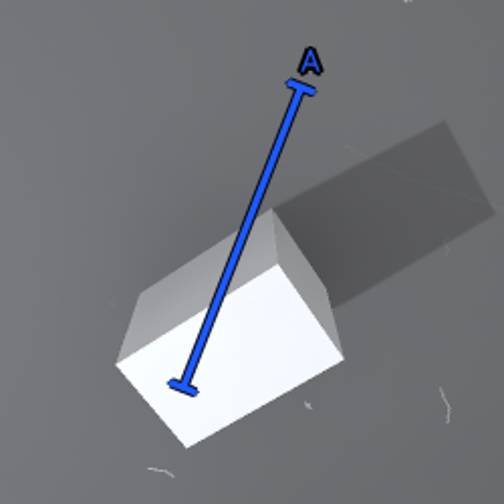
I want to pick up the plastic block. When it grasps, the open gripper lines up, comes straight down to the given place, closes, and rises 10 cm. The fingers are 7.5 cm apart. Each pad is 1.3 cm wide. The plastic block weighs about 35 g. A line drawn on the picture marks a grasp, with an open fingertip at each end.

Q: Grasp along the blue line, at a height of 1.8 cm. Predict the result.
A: A finger hits the plastic block on the way in.
